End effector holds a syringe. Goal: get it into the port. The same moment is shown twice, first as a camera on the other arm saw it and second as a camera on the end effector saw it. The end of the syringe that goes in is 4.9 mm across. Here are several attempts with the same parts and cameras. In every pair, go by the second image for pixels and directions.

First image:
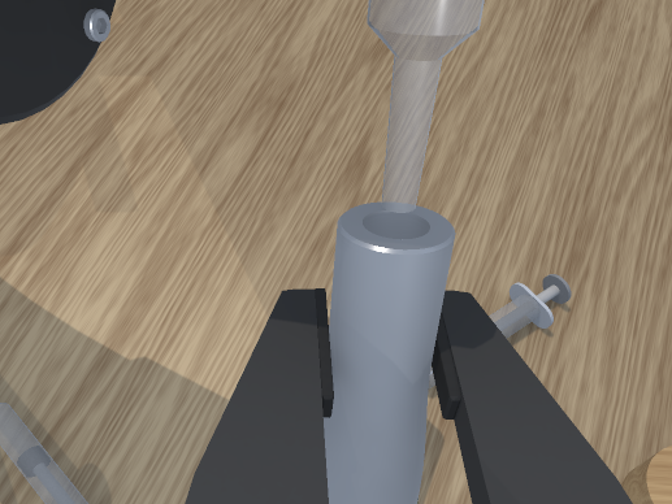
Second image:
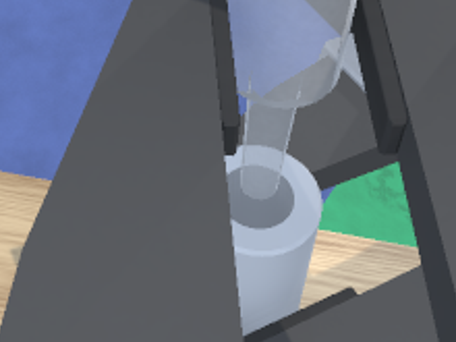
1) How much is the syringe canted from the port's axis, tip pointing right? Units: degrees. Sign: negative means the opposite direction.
0
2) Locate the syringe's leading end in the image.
[258, 183]
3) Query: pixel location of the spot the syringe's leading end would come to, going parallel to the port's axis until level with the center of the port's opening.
[256, 196]

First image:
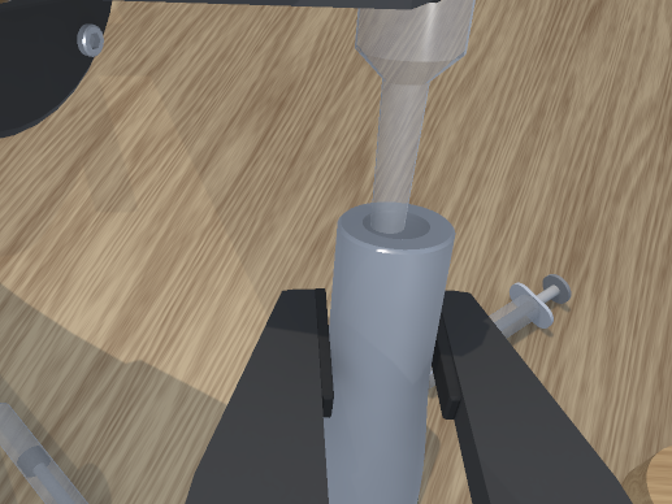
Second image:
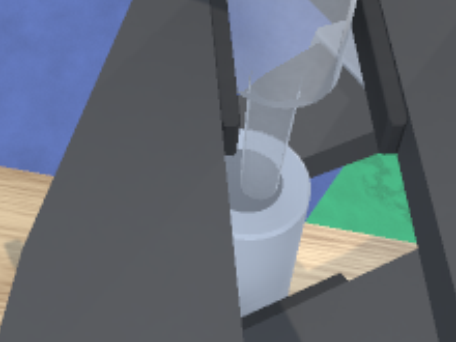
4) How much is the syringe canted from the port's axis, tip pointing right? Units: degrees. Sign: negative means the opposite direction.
0
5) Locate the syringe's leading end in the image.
[258, 183]
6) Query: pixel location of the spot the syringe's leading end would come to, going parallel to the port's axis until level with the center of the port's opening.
[258, 184]

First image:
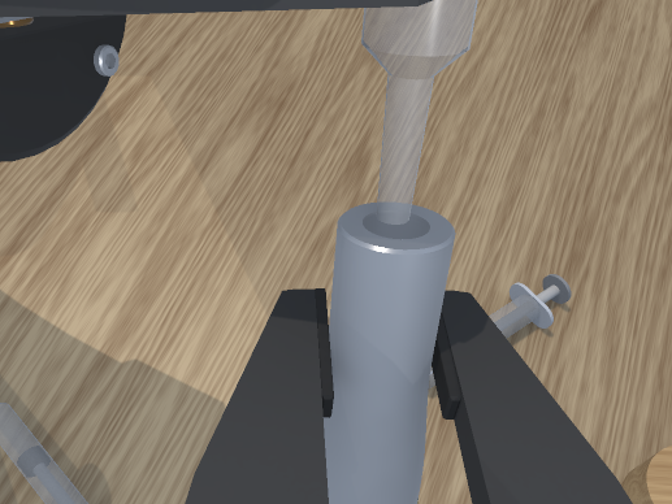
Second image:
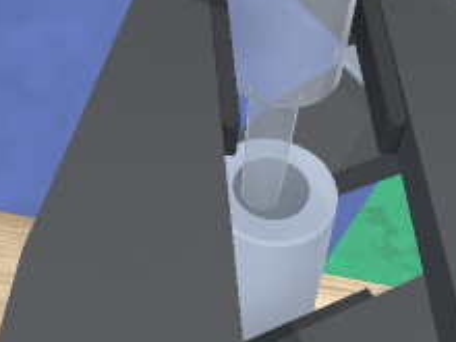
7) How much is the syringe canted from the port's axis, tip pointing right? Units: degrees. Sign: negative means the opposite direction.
0
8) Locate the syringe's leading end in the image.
[260, 194]
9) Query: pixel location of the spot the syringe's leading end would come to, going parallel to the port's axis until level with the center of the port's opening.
[260, 195]

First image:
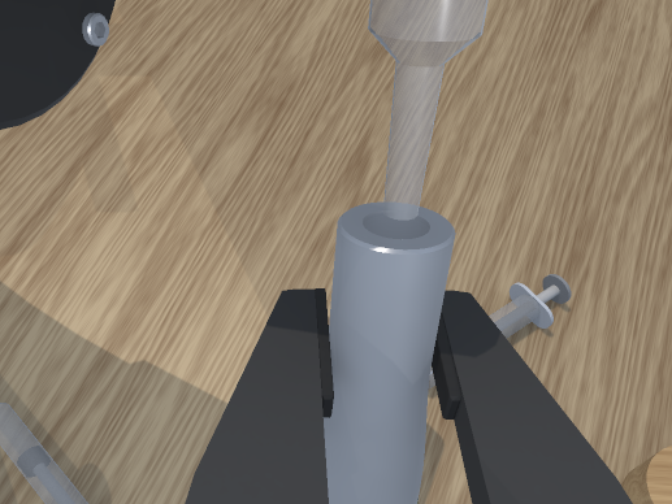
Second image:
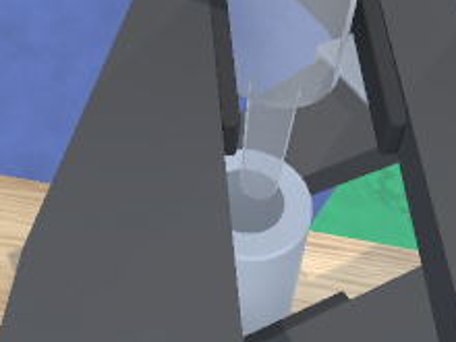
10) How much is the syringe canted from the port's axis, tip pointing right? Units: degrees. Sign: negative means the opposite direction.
0
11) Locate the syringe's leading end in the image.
[258, 183]
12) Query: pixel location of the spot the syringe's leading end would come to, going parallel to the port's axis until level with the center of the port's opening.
[256, 194]

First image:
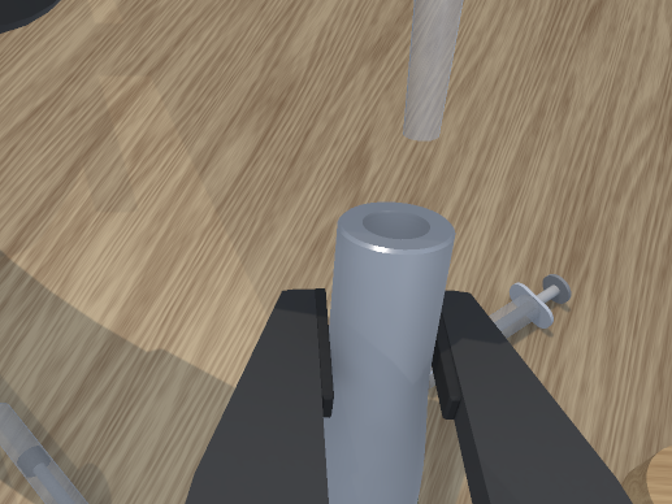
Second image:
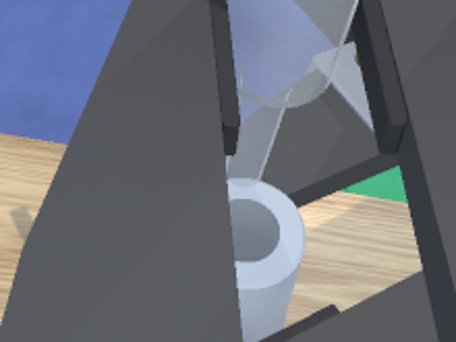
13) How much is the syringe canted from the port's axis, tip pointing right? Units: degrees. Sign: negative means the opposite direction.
-3
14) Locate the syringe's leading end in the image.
[243, 170]
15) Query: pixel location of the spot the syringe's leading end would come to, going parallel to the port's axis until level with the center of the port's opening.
[234, 220]

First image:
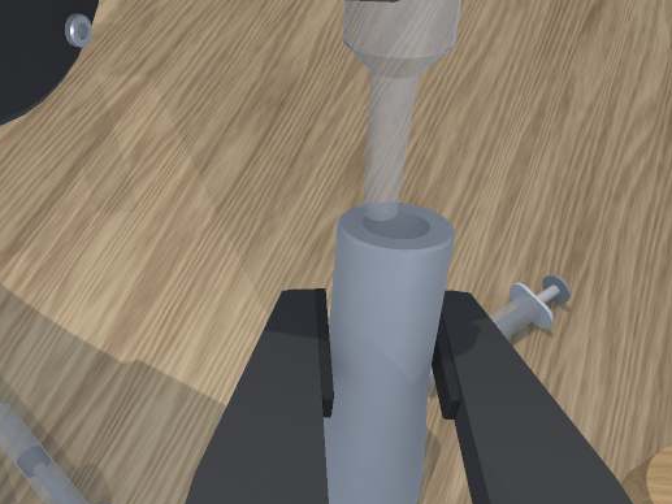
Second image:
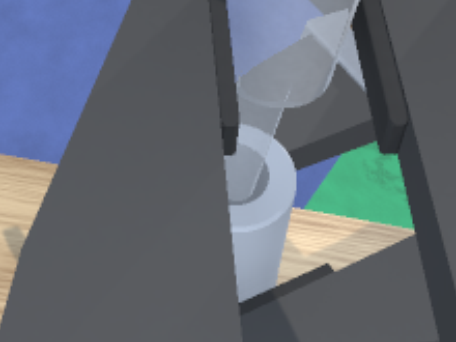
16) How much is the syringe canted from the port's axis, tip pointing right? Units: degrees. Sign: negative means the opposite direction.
-5
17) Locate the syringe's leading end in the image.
[235, 185]
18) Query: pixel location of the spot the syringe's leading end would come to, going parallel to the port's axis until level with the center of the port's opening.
[234, 190]
